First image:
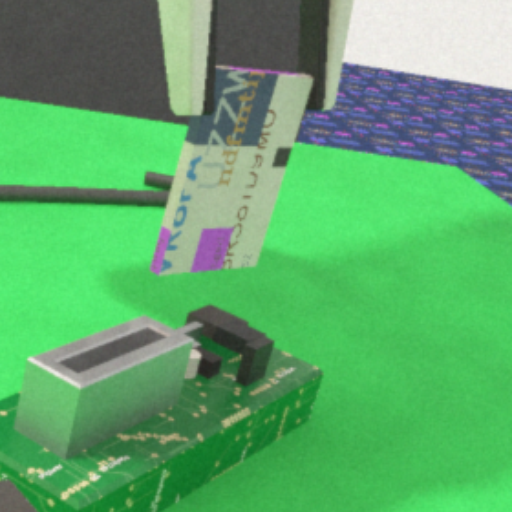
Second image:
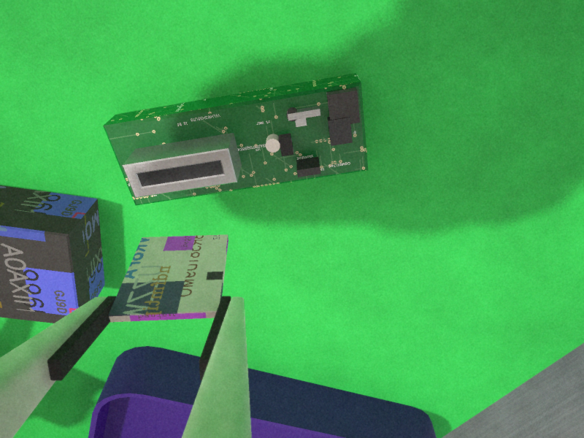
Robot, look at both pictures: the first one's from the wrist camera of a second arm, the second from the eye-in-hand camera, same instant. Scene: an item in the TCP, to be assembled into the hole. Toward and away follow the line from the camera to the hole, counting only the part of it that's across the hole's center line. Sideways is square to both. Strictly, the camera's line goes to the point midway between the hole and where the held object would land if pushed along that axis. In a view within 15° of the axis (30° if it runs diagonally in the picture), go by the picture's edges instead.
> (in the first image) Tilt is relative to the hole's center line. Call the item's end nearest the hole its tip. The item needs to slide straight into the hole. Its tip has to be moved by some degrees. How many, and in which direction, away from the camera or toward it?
3 degrees, away from the camera.
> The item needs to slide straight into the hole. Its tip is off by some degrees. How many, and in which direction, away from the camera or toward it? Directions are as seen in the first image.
3 degrees, toward the camera.
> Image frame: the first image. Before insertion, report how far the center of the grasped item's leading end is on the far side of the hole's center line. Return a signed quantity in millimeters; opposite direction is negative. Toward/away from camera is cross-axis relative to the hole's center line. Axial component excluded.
-3.8
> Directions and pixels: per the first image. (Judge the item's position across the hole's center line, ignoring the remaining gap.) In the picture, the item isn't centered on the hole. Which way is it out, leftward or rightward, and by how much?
Rightward, 11.3 mm
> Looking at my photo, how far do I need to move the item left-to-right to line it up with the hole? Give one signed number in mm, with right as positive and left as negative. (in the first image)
-11.3 mm
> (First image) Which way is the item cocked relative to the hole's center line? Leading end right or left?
left
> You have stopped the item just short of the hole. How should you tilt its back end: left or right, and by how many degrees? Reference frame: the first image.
Left, 2°
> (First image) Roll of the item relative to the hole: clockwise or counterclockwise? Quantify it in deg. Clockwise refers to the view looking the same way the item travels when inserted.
clockwise, 10°
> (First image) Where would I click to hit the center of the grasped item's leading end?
x=204, y=268
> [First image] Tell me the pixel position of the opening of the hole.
x=115, y=347
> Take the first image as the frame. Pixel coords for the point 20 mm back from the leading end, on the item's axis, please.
x=239, y=148
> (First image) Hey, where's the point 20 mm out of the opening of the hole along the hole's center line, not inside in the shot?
x=139, y=239
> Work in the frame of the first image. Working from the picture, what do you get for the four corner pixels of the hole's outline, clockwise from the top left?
x=56, y=360, x=148, y=325, x=168, y=334, x=77, y=371
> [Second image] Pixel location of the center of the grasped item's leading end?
x=185, y=238
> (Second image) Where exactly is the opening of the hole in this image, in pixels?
x=180, y=174
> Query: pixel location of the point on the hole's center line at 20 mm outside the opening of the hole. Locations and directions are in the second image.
x=163, y=206
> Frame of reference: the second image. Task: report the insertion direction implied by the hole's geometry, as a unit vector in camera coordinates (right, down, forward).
[0.00, -0.53, 0.85]
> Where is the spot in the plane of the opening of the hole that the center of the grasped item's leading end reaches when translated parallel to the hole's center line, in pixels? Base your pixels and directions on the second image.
x=198, y=206
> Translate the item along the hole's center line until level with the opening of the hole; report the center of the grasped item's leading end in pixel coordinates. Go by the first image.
x=178, y=372
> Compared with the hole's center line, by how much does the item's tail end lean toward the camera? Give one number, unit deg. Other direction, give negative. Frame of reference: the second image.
2
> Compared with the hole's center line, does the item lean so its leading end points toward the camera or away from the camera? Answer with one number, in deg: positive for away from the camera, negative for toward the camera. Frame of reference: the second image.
2
